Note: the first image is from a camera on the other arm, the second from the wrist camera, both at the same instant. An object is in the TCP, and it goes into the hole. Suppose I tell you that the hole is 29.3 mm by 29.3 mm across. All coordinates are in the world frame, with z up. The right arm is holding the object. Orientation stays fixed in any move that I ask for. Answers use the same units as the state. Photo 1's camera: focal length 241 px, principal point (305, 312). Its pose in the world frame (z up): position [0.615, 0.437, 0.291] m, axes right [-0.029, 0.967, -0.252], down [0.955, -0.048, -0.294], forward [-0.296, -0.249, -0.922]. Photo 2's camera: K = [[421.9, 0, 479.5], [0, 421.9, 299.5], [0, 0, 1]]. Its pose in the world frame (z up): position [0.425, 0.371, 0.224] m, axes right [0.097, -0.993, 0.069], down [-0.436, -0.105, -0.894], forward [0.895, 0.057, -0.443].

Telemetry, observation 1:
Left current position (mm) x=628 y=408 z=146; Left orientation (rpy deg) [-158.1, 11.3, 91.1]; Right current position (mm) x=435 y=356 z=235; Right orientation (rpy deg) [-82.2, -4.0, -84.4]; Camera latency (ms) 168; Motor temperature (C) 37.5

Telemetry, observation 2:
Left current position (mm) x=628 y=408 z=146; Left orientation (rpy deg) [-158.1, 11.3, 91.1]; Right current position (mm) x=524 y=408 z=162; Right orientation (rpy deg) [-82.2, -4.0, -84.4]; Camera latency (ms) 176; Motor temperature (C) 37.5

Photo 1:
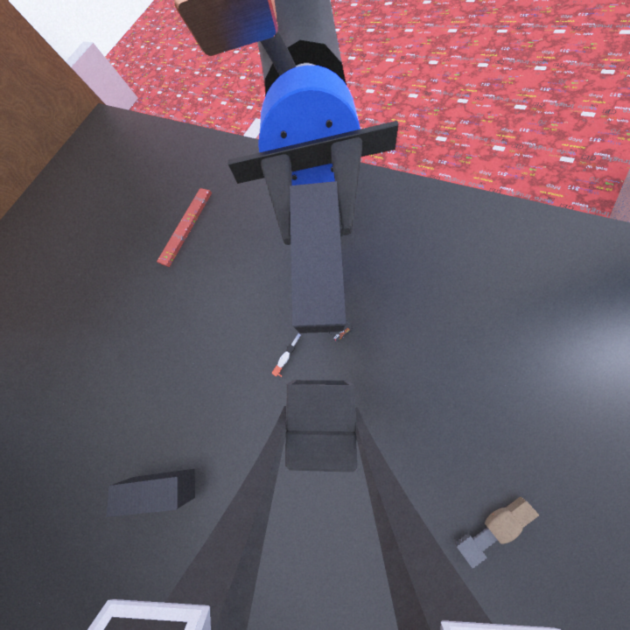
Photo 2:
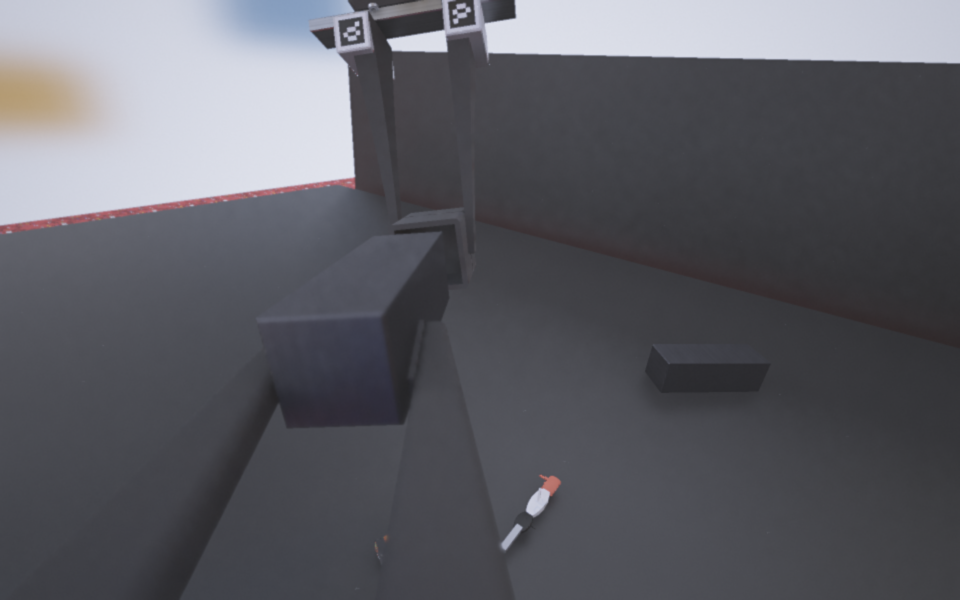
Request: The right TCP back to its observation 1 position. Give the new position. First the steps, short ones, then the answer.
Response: Now at x=524 y=408 z=162
Move by x=-89 y=-52 z=73
x: 524 - 89 = 435
y: 408 - 52 = 356
z: 162 + 73 = 235
Answer: x=435 y=356 z=235

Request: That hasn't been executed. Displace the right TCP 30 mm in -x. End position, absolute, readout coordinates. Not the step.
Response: x=494 y=408 z=162
